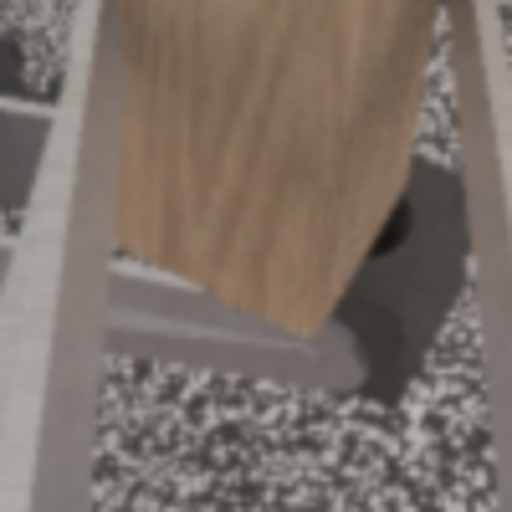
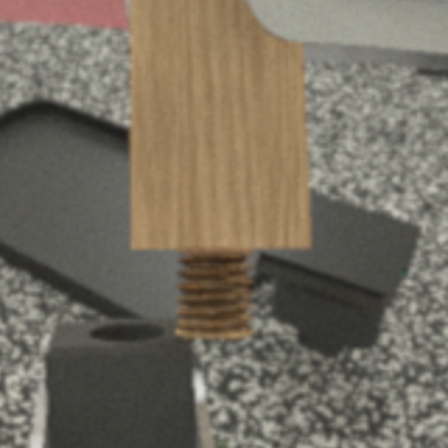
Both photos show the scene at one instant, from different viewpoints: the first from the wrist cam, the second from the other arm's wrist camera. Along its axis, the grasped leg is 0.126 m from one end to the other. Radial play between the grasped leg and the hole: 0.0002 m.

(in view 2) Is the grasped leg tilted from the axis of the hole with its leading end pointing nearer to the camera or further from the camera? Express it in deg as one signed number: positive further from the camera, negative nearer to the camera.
-6
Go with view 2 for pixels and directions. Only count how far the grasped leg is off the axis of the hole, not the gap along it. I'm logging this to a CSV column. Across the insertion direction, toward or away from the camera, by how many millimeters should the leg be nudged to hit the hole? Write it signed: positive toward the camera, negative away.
-9.0
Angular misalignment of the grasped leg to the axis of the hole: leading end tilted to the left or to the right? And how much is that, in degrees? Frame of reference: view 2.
Left, 1°
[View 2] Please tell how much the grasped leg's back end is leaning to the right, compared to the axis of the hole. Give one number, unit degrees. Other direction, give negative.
1
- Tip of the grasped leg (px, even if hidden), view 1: (255, 271)
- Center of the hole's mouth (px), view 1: (361, 217)
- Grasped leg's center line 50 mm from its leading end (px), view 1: (276, 69)
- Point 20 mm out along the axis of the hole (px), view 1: (364, 137)
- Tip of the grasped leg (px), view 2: (214, 334)
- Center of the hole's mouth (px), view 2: (126, 331)
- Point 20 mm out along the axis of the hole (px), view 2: (123, 238)
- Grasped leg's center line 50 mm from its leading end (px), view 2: (211, 84)
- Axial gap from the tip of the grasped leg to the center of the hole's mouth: 1.4 mm
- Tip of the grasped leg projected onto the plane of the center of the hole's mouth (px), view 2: (214, 340)
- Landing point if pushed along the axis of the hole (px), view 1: (256, 276)
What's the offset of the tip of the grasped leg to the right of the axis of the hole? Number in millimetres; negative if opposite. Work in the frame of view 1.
-16.7
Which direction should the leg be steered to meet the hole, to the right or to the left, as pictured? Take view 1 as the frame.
It should be steered to the right.
